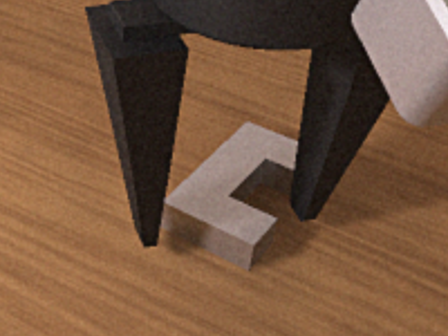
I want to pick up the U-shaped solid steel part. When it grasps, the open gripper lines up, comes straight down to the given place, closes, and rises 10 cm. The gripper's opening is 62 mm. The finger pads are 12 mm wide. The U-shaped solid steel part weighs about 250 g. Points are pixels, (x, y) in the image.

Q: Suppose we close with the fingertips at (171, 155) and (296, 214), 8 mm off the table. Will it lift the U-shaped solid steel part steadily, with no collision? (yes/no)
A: yes
